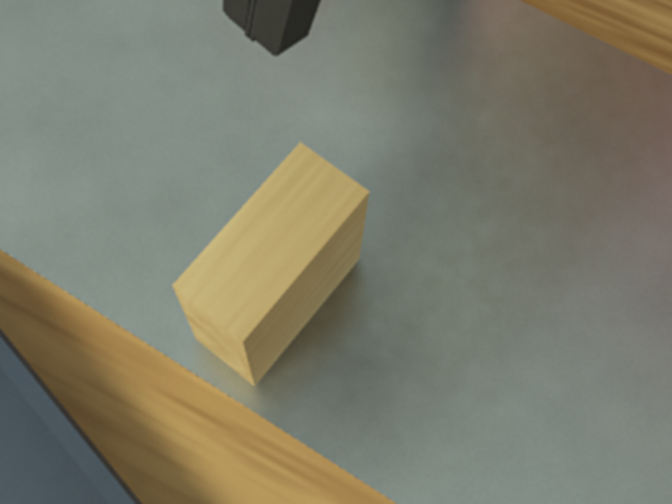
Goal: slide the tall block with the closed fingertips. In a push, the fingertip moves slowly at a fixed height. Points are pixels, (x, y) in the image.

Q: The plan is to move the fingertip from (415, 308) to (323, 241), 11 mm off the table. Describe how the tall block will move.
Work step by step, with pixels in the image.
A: In the image, it goes mostly left.
The center of mass is at (276, 270). Projected to the push's height, it's at (278, 289).
The push's line passes above the center of mass.
Pushing left, above the center of mass, turns it counterclockwise.
Answer: It slides, and turns counterclockwise by about 30° (seen from above).
